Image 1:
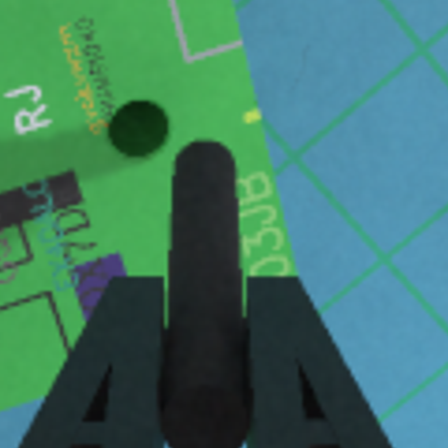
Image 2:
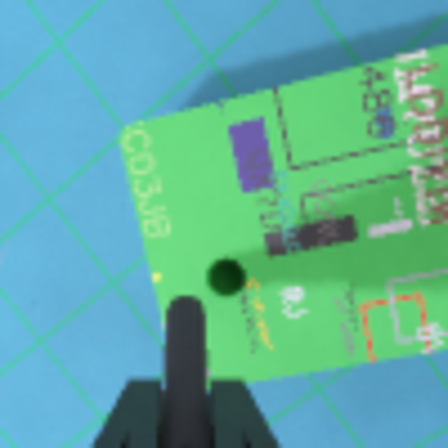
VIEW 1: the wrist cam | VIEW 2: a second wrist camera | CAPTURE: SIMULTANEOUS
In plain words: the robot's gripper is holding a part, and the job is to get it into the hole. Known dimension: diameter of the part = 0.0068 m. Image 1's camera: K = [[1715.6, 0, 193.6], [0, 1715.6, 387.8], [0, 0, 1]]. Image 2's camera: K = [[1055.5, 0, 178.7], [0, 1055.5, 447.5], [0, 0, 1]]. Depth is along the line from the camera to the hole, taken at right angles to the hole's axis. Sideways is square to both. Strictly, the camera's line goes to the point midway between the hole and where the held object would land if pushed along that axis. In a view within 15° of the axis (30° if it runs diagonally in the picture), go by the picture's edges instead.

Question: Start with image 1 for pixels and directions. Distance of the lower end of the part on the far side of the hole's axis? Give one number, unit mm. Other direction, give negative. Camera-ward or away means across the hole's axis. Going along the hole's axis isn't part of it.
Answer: -1.3
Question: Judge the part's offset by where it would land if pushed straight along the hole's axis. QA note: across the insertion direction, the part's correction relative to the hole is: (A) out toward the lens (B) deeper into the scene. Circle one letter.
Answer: B
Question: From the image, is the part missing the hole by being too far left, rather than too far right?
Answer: No
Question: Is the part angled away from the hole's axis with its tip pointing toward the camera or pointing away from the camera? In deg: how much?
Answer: away, 11.4°
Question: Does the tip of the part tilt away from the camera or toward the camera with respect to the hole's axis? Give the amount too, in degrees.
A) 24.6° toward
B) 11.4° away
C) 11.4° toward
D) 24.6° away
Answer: B
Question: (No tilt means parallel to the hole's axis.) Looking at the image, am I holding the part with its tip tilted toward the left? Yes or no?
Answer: No
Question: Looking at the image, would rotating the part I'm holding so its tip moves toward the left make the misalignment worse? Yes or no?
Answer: No
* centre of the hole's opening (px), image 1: (139, 130)
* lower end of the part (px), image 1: (204, 169)
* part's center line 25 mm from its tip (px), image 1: (204, 257)
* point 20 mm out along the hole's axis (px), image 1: (176, 206)
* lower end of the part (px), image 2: (185, 313)
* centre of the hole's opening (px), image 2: (226, 278)
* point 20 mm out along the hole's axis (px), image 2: (203, 299)
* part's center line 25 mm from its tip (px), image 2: (185, 367)
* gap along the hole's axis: 18.0 mm
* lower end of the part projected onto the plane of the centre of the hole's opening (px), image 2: (207, 293)
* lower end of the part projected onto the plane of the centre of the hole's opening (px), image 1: (168, 103)
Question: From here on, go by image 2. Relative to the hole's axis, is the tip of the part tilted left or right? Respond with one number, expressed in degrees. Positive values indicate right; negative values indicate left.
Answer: -13.1
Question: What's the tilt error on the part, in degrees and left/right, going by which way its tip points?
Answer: 13.1° left
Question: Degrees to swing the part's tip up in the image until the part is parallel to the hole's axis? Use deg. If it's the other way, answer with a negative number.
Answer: -6.4
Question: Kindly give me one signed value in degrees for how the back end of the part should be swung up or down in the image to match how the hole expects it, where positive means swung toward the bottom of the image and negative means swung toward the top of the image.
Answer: -6.4°
